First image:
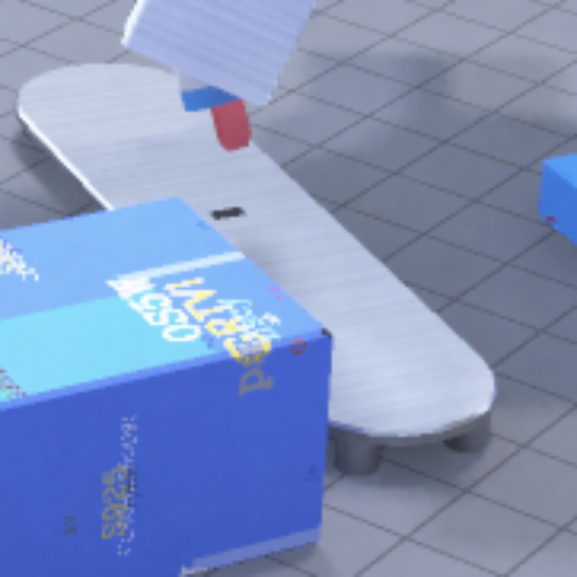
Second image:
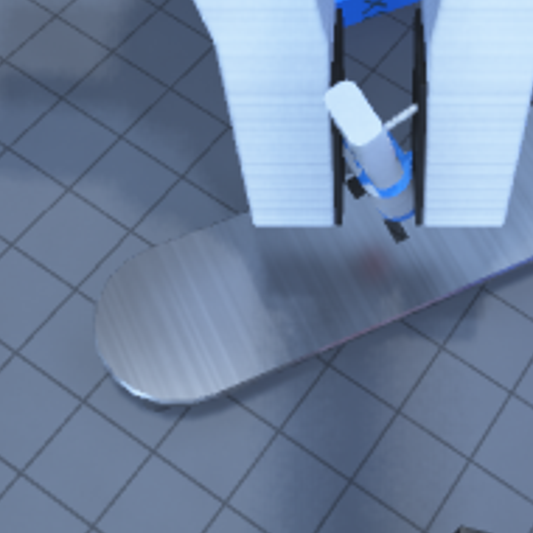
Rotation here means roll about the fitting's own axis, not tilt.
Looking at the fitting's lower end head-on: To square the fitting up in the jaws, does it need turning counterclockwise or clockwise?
counterclockwise
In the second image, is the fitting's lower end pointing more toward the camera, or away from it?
away
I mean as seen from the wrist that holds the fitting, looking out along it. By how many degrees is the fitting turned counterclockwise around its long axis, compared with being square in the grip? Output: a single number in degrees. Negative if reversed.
32
